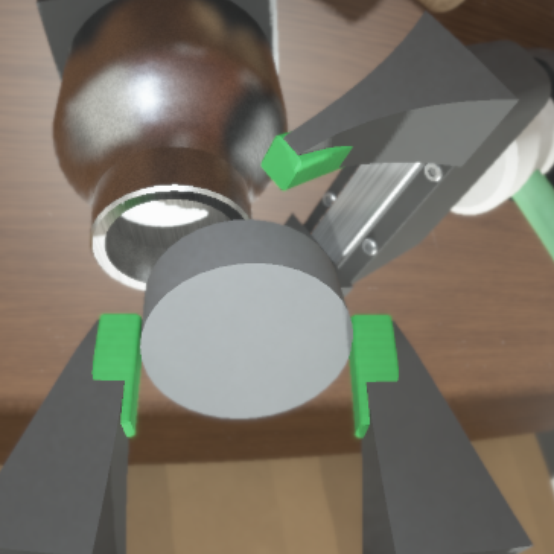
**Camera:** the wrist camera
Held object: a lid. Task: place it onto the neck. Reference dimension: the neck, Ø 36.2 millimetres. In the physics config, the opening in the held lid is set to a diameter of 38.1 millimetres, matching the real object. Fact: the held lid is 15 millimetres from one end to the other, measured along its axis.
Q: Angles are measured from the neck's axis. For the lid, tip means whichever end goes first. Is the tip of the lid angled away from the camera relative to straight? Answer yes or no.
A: yes
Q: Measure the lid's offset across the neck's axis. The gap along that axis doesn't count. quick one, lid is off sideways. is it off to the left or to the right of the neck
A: to the right
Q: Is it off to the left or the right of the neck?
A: right
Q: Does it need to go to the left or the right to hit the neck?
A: left
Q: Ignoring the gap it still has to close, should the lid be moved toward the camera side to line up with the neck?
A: Yes
